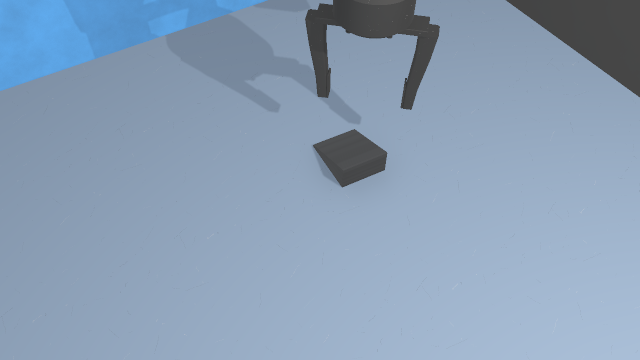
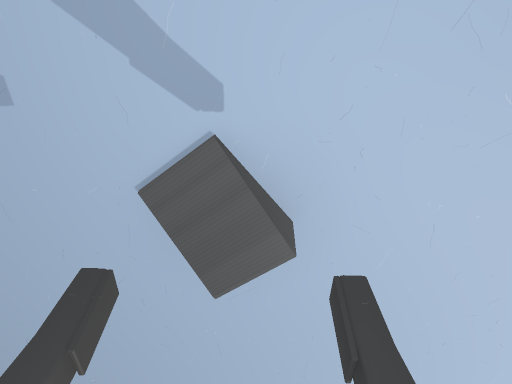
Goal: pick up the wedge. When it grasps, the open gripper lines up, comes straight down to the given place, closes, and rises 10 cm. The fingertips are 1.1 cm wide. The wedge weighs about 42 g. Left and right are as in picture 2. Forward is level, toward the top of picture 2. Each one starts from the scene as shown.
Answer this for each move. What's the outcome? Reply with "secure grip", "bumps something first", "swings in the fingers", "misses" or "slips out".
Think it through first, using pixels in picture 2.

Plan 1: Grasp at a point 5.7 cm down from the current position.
Open fingertips: [158, 187] and [311, 191]
Their height above the table: 1.1 cm
Way in: clear.
The fingers overlap it by 0.5 cm from their tips.
They meet a corner or a slope.
That's too steep for friction to hold.
Answer: slips out

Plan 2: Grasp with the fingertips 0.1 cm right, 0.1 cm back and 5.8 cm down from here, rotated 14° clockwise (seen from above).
Open fingertips: [160, 172] and [308, 206]
Their height above the table: 1.0 cm
Way in: clear.
The fingers overlap it by 0.8 cm from their tips.
They meet a corner or a slope.
That's too steep for friction to hold.
Answer: slips out
